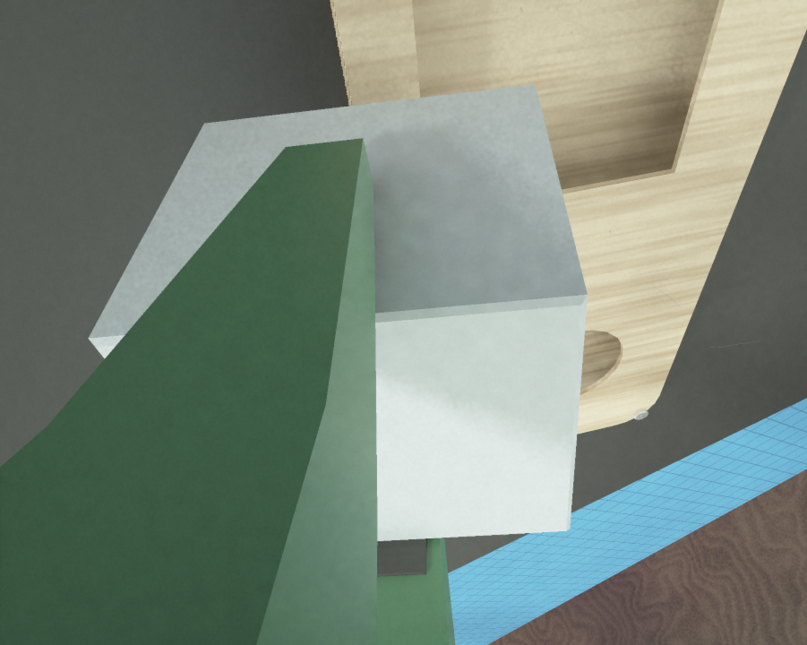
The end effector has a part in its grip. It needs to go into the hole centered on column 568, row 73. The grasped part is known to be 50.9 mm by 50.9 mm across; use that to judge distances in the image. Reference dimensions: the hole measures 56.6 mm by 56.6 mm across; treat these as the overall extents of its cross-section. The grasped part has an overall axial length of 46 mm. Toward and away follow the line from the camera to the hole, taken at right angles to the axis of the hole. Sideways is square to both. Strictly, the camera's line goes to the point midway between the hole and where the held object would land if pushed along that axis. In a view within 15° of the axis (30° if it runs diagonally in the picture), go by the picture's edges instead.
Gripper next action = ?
Tilt the part's rear end 10° right and 8° to the far side, pivoting on its leading end. Roll it 3° clockwise, as seen from its rear end. Shift the part 0.041 m right. Then slide it straight in.

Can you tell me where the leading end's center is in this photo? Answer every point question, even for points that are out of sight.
(395, 234)

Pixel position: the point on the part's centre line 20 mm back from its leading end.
(388, 312)

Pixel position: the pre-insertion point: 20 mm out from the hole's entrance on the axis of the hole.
(611, 131)

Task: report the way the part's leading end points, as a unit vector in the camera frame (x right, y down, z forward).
[0.00, -0.72, 0.69]

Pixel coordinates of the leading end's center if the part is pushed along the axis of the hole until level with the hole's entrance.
(380, 178)
